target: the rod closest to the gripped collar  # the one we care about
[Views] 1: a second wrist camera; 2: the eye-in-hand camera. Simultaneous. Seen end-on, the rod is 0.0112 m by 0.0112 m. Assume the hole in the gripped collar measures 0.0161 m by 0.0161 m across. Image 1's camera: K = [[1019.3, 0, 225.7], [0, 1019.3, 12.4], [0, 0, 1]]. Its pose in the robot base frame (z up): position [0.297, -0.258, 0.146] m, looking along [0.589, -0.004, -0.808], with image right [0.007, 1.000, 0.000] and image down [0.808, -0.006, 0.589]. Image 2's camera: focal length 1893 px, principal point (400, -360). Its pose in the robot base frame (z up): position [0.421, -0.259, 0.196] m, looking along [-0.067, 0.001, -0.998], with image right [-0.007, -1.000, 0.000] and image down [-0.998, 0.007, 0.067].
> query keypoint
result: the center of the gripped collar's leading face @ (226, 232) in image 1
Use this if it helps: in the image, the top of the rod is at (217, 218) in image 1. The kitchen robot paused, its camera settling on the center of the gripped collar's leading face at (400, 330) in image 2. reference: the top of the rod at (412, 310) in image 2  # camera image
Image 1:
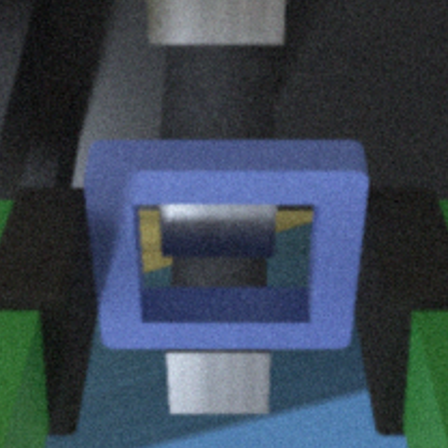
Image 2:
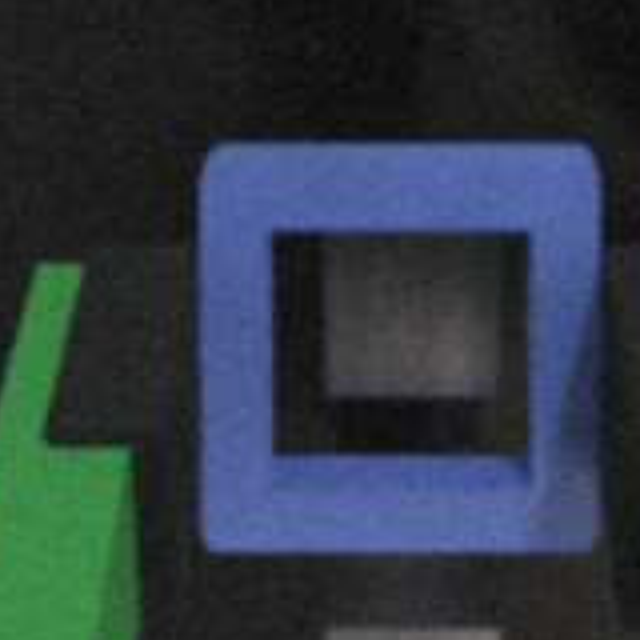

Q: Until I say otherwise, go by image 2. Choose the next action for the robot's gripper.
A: It's lined up and straight, so push it straight on.
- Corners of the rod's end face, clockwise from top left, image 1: (156, 177), (277, 177), (274, 257), (161, 257)
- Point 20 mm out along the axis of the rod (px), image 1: (215, 406)
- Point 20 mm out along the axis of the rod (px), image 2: (415, 467)
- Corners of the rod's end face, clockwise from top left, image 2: (324, 224), (501, 224), (500, 395), (325, 395)
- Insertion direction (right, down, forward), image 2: [0.00, -0.07, 1.00]
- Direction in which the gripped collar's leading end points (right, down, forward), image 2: [0.00, -0.07, 1.00]
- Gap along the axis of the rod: 2.1 mm
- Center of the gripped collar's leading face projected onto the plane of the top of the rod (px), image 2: (400, 316)
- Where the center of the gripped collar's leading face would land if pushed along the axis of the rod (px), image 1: (226, 215)
